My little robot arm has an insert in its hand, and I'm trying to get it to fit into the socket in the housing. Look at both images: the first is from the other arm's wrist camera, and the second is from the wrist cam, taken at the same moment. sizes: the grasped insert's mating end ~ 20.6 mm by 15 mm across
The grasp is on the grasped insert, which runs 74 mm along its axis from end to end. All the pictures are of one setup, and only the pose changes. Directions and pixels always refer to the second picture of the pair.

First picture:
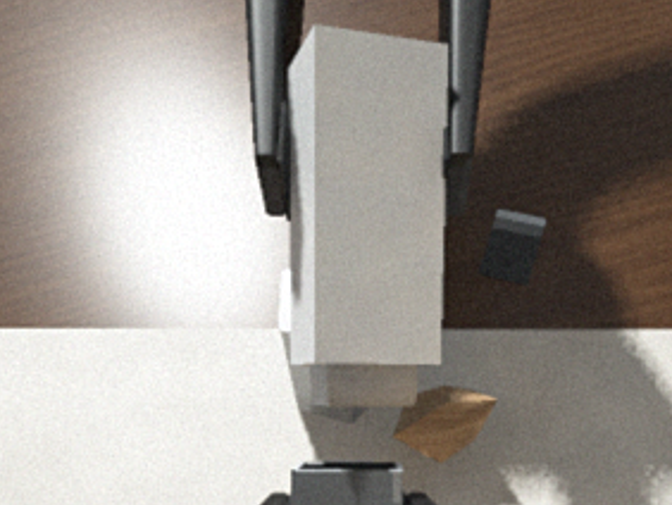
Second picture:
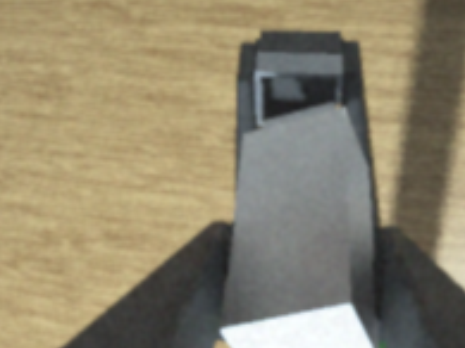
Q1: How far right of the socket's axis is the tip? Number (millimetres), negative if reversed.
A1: 3.0
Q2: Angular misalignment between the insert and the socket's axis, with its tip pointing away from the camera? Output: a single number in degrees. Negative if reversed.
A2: 0
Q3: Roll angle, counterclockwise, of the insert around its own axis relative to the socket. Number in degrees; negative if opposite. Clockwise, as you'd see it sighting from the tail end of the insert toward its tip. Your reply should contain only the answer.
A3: 20

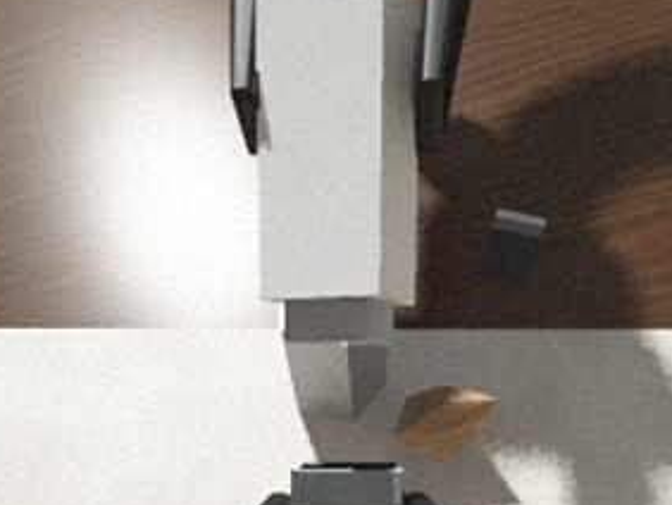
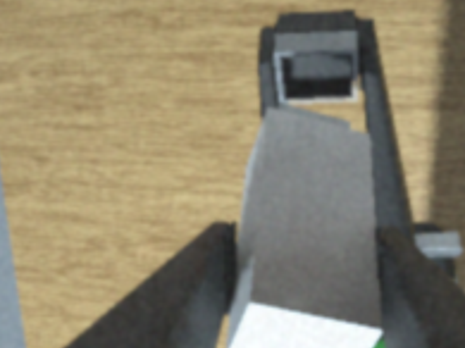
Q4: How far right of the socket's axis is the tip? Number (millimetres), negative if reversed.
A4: -2.6
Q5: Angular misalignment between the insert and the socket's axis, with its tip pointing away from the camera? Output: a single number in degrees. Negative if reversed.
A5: 0
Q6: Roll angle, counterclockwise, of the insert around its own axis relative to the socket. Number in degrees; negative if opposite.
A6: -21

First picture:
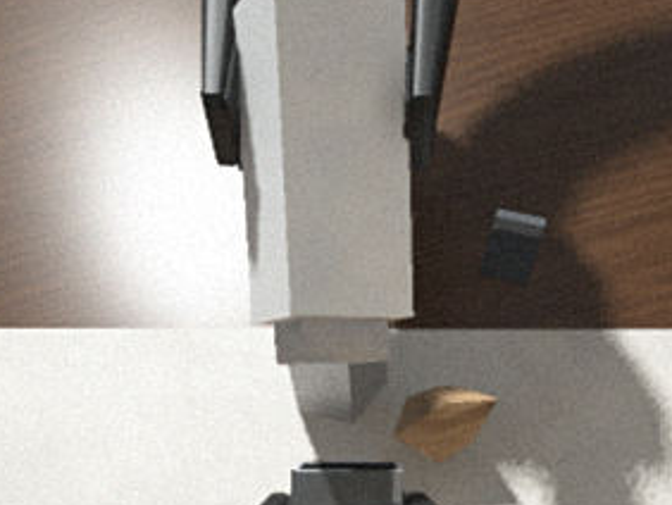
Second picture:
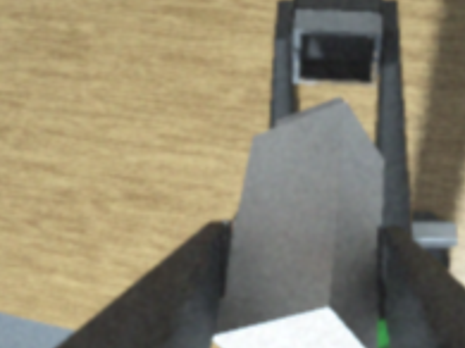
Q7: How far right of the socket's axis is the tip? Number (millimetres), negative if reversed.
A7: -3.6
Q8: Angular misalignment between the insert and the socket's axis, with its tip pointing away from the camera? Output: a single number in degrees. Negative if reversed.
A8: 0
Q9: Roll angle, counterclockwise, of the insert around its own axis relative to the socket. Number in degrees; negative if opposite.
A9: 30

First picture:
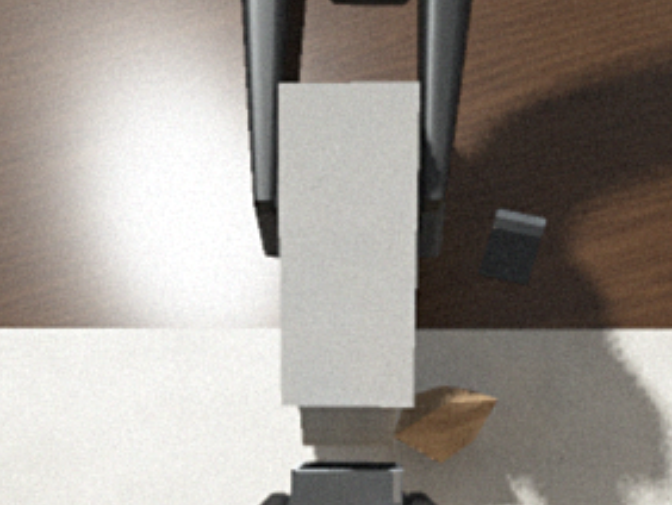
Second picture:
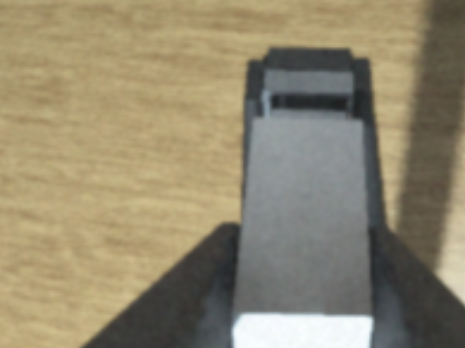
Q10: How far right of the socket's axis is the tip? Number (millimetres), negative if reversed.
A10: 0.0
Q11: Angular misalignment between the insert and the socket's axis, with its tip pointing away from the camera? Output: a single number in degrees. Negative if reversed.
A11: 0
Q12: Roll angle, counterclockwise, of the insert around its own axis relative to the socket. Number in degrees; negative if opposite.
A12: 0

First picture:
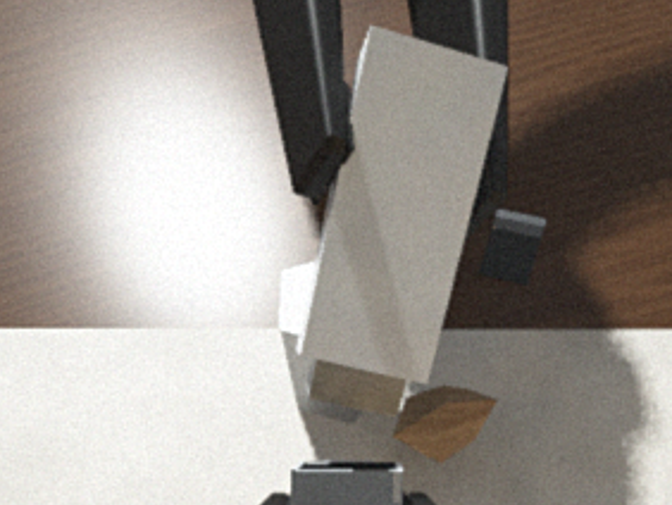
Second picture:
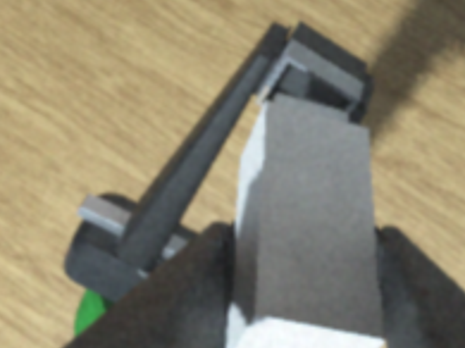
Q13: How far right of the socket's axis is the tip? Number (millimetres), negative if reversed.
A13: 0.7
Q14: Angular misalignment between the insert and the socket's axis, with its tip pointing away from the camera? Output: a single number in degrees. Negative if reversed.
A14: -7
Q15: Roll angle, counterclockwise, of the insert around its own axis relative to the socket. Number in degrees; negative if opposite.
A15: 10

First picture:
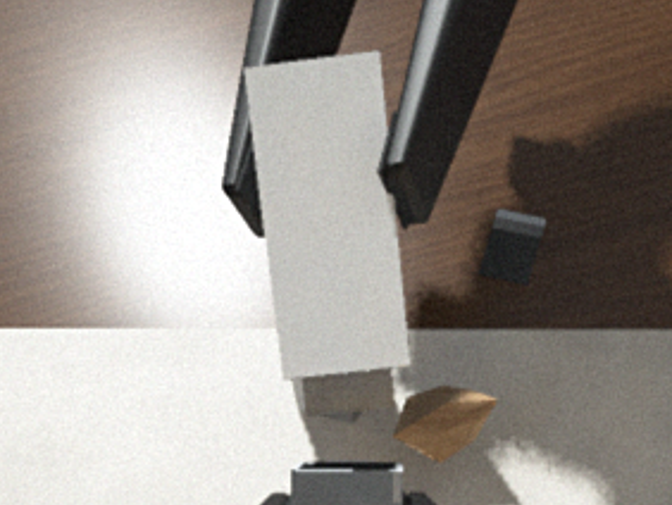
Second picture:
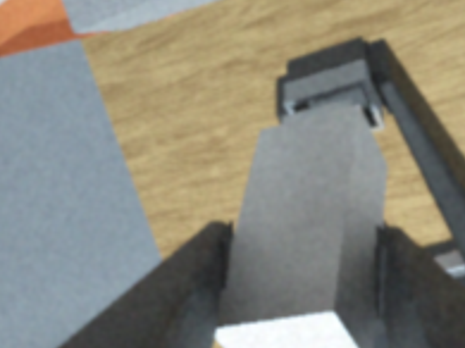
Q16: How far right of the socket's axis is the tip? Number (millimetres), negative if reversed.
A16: -2.0
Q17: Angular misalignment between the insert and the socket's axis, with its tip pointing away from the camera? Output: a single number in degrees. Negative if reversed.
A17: -3
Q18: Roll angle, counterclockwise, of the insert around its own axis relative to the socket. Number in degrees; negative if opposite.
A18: 2
